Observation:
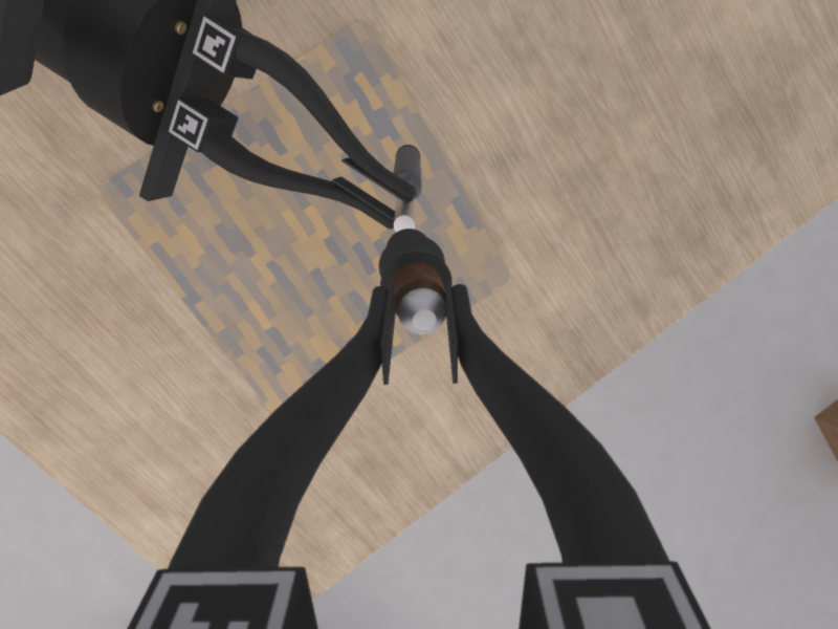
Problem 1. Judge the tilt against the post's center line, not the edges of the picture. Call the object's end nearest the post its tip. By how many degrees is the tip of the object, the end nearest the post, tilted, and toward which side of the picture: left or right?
5° to the left
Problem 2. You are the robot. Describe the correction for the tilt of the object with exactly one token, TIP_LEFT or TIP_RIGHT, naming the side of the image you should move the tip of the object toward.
TIP_RIGHT
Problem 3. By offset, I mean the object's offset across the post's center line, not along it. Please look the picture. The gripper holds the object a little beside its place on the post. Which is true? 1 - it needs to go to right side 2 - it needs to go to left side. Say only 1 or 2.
2
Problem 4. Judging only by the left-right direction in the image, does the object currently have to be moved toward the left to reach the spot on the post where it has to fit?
Yes
